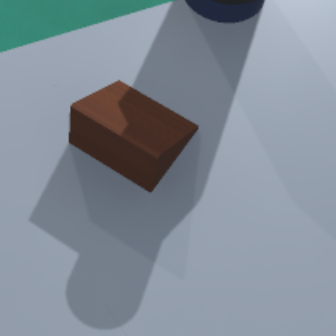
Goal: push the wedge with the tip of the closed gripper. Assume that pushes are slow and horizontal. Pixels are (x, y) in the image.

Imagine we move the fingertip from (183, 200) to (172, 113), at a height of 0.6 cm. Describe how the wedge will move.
It slides, and turns counterclockwise by about 30° (seen from above).
